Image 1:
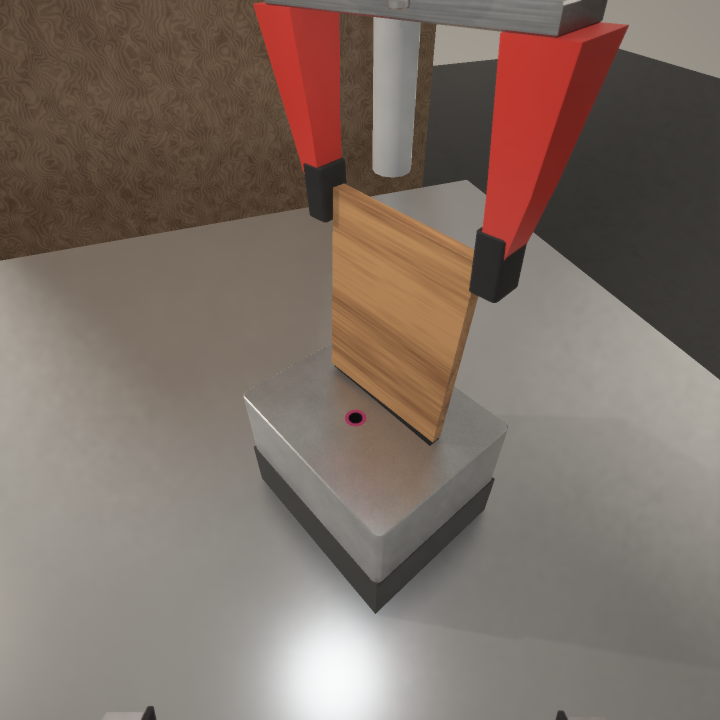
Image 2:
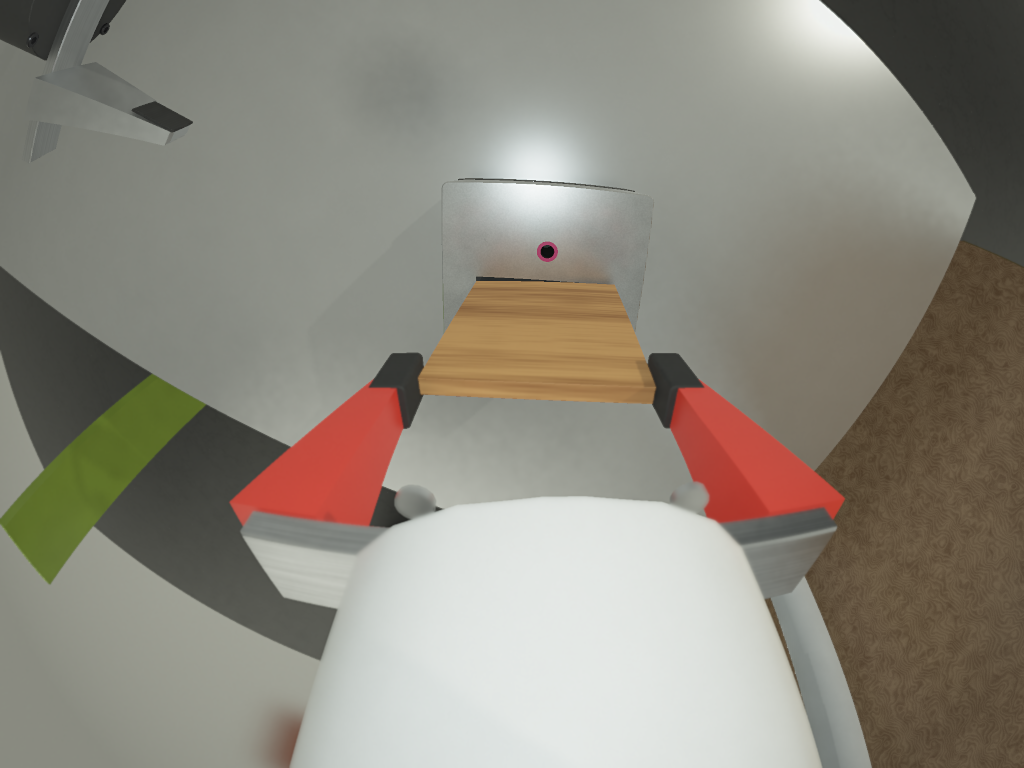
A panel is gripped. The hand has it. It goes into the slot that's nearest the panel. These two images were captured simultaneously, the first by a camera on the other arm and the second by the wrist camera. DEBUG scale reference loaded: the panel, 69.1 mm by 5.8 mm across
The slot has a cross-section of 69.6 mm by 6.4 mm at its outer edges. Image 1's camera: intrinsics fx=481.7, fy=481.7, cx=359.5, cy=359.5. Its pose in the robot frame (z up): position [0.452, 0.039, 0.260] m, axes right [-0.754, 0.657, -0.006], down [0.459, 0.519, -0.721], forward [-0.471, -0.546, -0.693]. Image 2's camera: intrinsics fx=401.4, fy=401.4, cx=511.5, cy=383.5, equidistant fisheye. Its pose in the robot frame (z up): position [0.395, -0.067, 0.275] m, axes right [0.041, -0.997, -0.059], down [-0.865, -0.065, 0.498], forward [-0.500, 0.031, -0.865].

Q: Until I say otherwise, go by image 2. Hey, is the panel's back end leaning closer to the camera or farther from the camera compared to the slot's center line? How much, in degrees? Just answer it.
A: Farther, 2°
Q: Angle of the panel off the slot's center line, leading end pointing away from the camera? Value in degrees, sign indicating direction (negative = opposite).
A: -2
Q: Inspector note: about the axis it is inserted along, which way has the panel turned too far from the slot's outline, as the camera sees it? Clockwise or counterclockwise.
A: counterclockwise
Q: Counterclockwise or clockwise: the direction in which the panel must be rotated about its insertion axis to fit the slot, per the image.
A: clockwise
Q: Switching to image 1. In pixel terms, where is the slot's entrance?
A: [382, 399]
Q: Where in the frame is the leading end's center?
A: [382, 397]
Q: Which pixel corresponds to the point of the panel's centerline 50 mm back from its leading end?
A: [392, 319]
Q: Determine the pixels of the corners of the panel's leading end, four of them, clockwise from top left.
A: [331, 363], [339, 357], [440, 435], [432, 442]
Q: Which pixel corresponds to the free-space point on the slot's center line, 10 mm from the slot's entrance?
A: [383, 385]
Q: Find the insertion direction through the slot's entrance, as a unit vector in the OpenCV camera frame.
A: [0.01, 0.72, 0.69]
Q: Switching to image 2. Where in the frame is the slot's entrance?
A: [544, 286]
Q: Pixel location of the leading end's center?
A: [545, 287]
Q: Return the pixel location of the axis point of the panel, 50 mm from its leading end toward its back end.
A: [541, 326]
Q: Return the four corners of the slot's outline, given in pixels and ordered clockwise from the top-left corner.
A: [476, 276], [613, 285], [612, 297], [475, 288]
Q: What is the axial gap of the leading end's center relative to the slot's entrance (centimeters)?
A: 0.2 cm
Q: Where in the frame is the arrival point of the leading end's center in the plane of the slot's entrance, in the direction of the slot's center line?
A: [545, 286]
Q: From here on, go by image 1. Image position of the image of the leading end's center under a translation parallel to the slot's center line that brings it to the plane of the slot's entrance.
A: [382, 399]
